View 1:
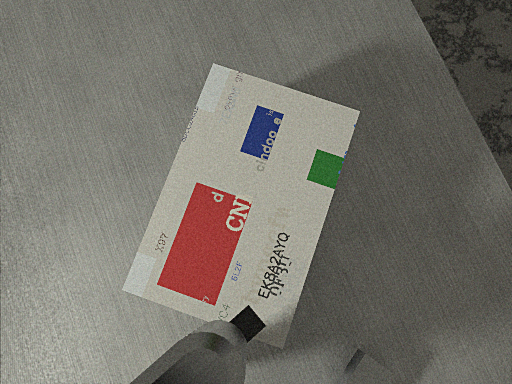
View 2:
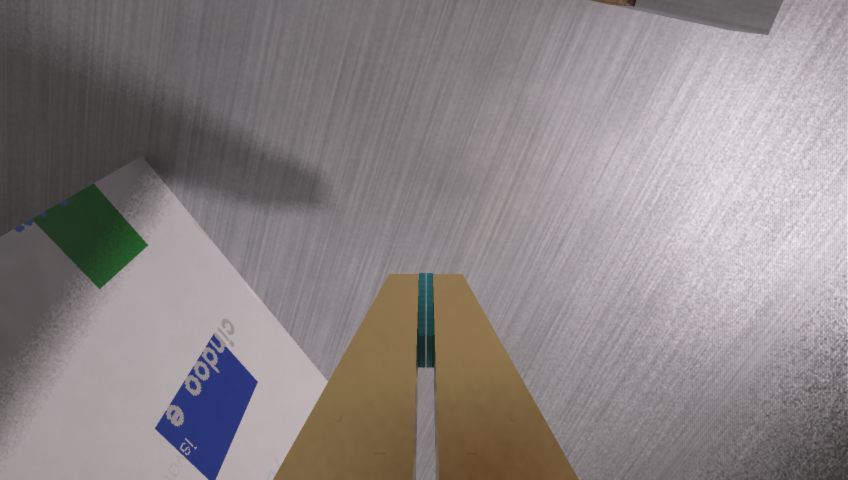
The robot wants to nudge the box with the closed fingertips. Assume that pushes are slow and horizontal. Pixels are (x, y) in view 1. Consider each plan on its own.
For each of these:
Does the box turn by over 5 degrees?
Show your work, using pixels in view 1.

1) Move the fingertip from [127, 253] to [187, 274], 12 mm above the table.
Center of mass: [247, 209]
Looking along the push, its line passes 49 mm right of the center of mass.
Pushing on the right turns it counterclockwise.
Answer: Yes.

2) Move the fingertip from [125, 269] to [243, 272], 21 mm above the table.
Center of mass: [247, 209]
Looking along the push, its line passes 37 mm right of the center of mass.
Pushing on the right turns it counterclockwise.
Answer: Yes.

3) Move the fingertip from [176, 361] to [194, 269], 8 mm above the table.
Center of mass: [247, 209]
Looking along the push, its line passes 29 mm left of the center of mass.
Pushing on the left turns it clockwise.
Answer: Yes.

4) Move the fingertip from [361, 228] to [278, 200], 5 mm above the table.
Center of mass: [247, 209]
Looking along the push, its line passes 19 mm right of the center of mass.
Pushing on the right turns it counterclockwise.
Answer: Yes.

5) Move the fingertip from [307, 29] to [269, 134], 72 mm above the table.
Center of mass: [247, 209]
The line of the push goes through the center of mass.
That leaves almost no lever to turn it.
Answer: No.

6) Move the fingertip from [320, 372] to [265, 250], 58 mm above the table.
Center of mass: [247, 209]
Looking along the push, its line passes 1 mm left of the center of mass.
The fingertip meets that side 47° from head-on, so it slides along it, and the force ends up left of the center of mass.
That turns it clockwise.
Answer: Yes.

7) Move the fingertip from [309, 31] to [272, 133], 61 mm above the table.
Center of mass: [247, 209]
The line of the push goes through the center of mass.
That leaves almost no lever to turn it.
Answer: No.
